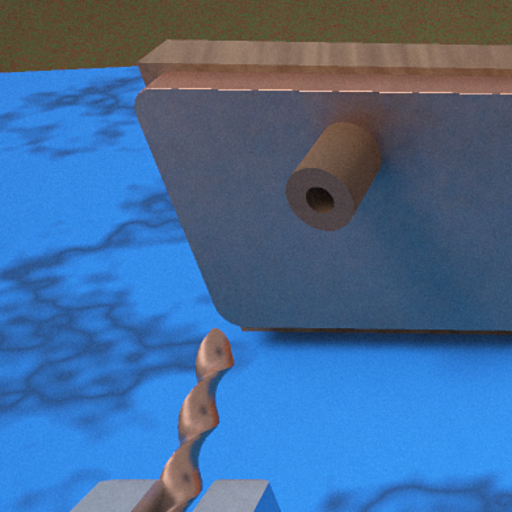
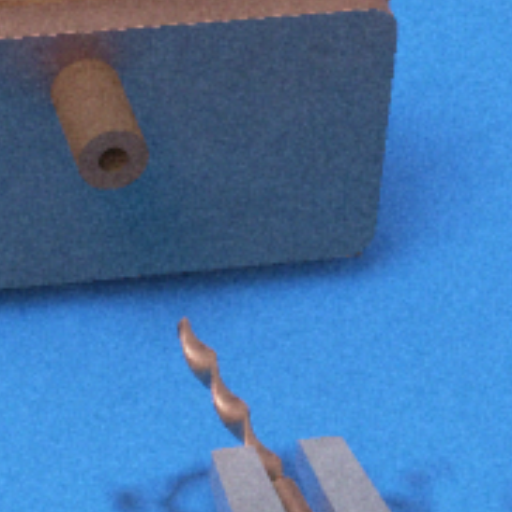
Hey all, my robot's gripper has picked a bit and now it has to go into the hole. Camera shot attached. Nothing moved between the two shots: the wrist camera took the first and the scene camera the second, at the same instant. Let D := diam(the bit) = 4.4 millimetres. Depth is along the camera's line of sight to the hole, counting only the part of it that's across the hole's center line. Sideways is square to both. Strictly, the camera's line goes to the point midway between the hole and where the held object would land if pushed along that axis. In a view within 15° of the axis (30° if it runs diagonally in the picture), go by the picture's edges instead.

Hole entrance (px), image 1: (320, 200)
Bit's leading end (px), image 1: (221, 341)
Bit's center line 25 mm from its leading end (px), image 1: (182, 480)
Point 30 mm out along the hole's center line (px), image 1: (259, 293)
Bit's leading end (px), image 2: (183, 328)
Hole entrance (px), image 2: (113, 159)
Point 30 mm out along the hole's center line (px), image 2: (159, 277)
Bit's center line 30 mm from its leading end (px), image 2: (269, 471)
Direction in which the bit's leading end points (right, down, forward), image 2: [-0.34, -0.58, 0.74]
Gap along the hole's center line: 43.7 mm
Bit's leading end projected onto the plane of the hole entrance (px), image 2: (113, 154)
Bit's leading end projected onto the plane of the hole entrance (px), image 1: (318, 194)

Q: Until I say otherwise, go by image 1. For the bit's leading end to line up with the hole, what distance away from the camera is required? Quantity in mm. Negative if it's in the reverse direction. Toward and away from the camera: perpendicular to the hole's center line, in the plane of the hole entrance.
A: +0.8

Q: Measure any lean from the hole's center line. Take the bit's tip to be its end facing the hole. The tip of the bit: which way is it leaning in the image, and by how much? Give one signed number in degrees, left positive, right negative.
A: 10.2°

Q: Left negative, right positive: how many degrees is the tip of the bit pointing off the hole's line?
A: -10.2°
